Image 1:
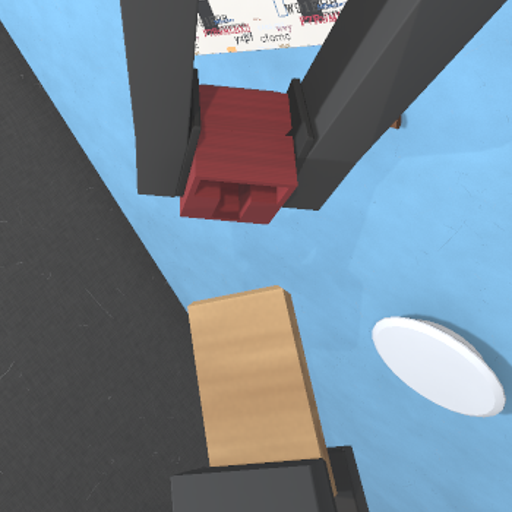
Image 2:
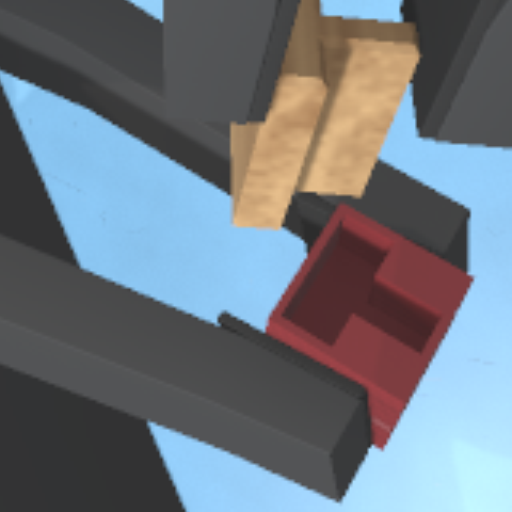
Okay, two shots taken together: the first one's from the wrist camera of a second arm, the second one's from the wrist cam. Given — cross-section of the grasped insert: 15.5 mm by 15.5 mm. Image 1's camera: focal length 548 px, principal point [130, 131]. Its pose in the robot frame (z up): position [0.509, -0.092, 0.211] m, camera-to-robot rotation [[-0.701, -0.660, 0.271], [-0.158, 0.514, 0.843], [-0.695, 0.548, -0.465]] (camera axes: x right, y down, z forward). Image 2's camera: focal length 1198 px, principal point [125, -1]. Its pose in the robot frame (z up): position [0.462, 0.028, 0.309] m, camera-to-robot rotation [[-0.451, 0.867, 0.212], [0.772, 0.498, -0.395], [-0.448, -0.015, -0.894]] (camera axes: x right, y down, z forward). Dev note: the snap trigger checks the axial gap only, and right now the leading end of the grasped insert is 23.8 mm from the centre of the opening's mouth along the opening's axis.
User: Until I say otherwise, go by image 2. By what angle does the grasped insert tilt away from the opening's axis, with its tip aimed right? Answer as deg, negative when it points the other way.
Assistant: -5
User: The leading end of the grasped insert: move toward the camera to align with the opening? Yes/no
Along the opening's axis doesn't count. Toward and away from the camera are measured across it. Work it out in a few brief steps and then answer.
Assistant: Image 2: tip at [294, 179], opening at [371, 297]
Image 1: tip at [246, 300], opening at [234, 202]
Let g be the gap along the axis, d the offset away from image 2's camera, and s the offset to the right in image 2
s ≈ -12.8 mm
In image 2 it looks 9.9 mm out along the axis: 0.39 g + 0.92 d + 0.09 s = 9.9
In image 1 it looks 16.2 mm out along the axis: 0.91 g - 0.02 d + 0.42 s = 16.2
Solving: g = 23.8 mm, d = 1.9 mm
So: Yes
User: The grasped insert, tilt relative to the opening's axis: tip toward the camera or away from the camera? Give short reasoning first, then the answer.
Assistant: If it were straight, the grasped insert would be seen about 27° from end-on
It's seen about 36° from end-on
Its tail end leans 36 - 27 = 9° away from the camera, so its tip points toward the camera
So: Toward
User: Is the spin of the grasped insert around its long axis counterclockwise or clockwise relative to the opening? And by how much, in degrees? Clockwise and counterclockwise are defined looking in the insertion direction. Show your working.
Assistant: Across its tip, its midline runs from [236, 174] to [351, 184]
Matched to the opening, that would run from [244, 149] to [345, 209]
So it's rolled about 32° counterclockwise
So: Counterclockwise, 32 degrees
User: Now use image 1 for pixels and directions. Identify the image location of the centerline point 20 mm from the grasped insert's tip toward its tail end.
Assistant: [273, 436]
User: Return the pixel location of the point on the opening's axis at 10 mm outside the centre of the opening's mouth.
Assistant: [236, 247]
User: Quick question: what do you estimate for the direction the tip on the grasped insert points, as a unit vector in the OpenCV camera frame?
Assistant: [-0.10, -0.87, 0.48]
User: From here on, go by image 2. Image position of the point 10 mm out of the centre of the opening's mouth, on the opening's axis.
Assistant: [381, 268]
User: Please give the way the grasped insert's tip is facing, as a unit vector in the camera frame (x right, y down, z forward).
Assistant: [-0.08, 0.67, 0.74]
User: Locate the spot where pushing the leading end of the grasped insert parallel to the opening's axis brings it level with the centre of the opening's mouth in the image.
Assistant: [281, 258]
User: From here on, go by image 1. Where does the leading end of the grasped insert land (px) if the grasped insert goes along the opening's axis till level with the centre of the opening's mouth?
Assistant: [240, 173]
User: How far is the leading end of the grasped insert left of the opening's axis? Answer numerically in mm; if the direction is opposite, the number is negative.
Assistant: -1.5
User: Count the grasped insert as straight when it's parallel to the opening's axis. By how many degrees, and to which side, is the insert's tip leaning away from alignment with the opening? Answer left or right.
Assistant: 9 degrees, left
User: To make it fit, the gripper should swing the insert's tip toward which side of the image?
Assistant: Right
